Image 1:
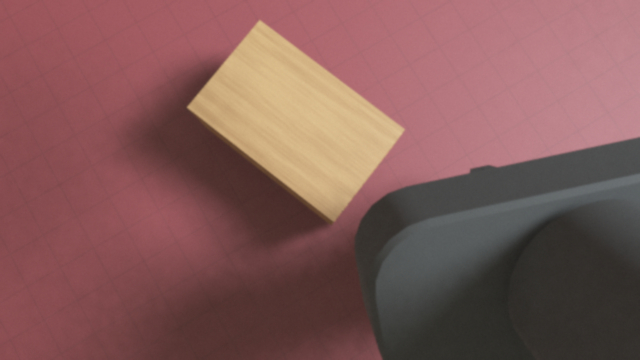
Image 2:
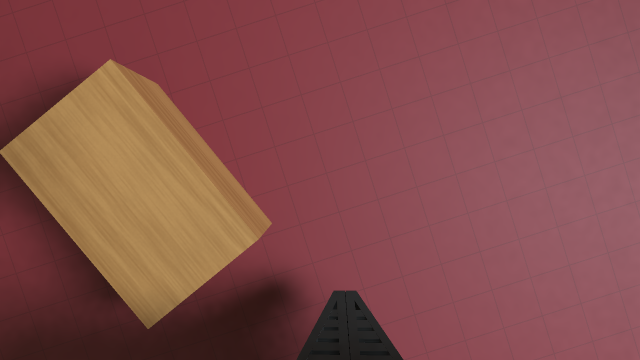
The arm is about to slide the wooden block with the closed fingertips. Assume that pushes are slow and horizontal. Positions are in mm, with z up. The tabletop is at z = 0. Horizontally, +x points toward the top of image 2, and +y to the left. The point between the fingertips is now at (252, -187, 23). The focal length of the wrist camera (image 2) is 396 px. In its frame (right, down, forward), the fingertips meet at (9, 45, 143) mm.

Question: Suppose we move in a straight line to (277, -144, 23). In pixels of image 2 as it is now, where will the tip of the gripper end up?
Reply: (223, 236)

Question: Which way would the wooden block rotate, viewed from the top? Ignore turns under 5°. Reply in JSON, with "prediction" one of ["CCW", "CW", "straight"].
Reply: {"prediction": "straight"}
